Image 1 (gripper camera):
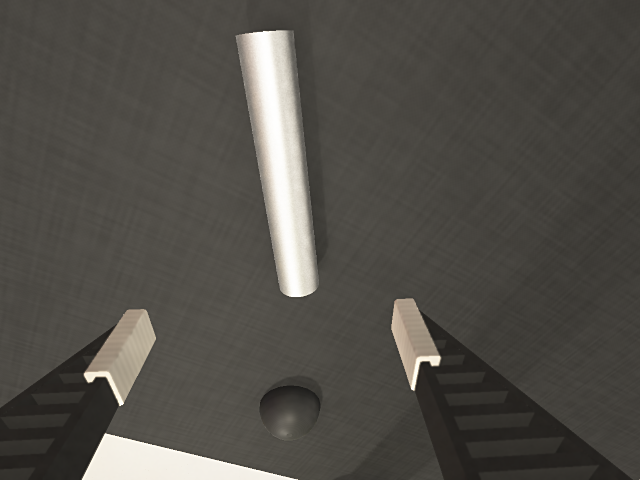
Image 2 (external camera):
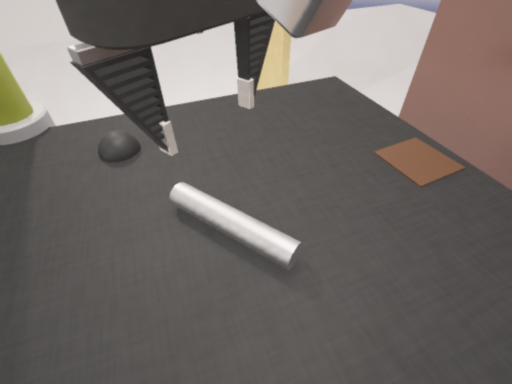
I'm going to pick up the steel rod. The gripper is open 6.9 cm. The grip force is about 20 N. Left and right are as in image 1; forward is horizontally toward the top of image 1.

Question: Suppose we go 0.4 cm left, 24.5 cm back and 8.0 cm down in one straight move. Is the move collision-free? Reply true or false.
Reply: true
